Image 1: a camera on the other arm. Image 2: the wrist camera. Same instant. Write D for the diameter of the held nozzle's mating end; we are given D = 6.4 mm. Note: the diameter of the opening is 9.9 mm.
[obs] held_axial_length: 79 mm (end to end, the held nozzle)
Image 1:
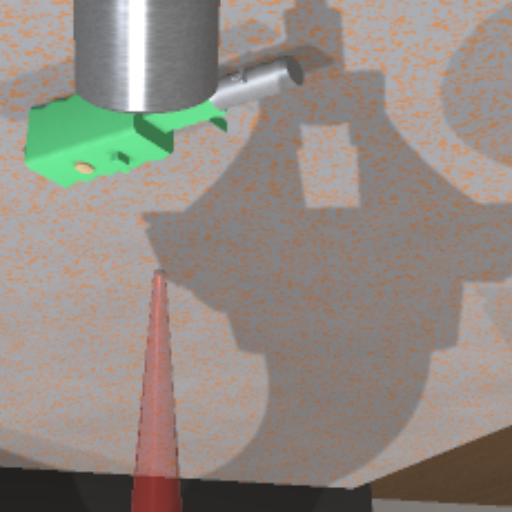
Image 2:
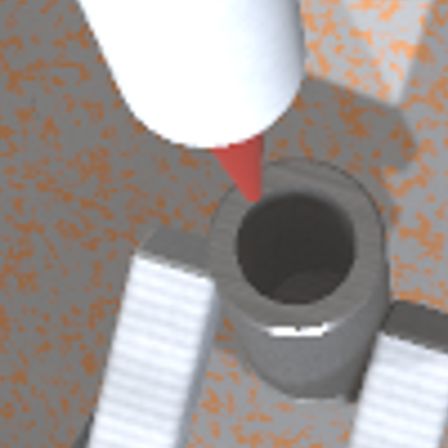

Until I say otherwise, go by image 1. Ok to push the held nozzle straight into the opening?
Not yet. Move the held nozzle 2 mm to the left and 1 mm further from the camera. Then push it straight in.
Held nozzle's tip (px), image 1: (159, 271)
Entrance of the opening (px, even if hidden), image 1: (146, 89)
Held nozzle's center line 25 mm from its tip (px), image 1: (156, 470)
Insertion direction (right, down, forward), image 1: [0.04, -0.96, -0.26]
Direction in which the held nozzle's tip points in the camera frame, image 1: [0.04, -0.96, -0.26]
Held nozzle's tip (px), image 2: (253, 194)
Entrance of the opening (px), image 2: (296, 245)
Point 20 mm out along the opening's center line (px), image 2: (281, 187)
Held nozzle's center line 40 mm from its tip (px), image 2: (203, 31)
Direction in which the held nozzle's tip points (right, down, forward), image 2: [0.01, 0.32, 0.95]
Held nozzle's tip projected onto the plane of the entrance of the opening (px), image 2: (271, 251)
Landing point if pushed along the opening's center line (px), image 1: (162, 93)
